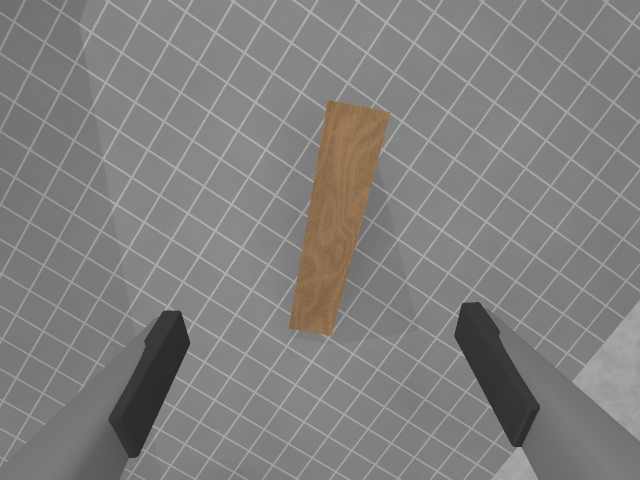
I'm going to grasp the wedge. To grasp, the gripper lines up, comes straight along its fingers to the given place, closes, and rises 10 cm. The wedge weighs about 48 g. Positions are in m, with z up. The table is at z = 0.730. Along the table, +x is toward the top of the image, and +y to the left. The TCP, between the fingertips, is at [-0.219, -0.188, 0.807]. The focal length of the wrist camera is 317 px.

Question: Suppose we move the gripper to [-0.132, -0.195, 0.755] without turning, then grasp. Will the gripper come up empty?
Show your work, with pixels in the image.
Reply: Open fingertips: [236, 107] and [435, 102]
Their height above the table: 0.025 m
Way in: clear.
The fingers overlap it by 0.026 m from their tips.
Width at the pads: 0.026 m
Once gripped, the pads press on it head-on.
Weight: about 48 g
Center of mass: [335, 205]
The pads can hold that.
Answer: No

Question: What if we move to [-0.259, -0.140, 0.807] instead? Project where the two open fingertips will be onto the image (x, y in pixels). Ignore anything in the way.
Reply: [62, 430] and [321, 422]
